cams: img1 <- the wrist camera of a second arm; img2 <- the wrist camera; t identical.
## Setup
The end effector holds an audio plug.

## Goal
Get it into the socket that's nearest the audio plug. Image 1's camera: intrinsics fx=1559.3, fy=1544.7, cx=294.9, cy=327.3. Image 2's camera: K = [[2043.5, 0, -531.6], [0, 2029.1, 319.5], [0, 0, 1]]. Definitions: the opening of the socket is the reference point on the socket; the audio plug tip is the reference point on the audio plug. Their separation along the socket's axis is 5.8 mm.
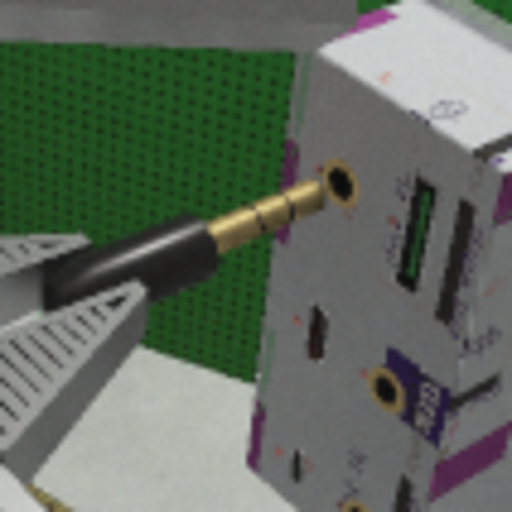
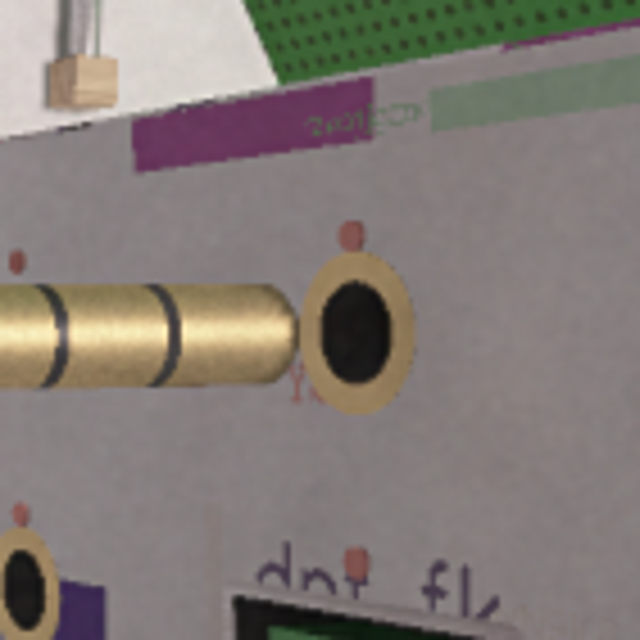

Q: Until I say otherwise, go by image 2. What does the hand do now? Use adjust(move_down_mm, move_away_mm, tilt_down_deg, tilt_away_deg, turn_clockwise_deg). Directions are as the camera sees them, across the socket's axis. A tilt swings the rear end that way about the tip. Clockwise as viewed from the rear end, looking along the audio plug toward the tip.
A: adjust(0.0, 0.0, 0, 0, 0)
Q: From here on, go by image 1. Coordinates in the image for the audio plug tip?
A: [318, 193]
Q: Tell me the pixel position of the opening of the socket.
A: [340, 183]
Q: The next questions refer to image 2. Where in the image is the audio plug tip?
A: [276, 333]
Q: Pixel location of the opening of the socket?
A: [355, 333]
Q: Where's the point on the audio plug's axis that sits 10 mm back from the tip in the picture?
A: [135, 335]
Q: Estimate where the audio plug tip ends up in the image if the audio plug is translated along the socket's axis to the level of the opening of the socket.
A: [355, 333]
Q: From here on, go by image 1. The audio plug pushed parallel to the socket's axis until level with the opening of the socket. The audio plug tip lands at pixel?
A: [340, 183]
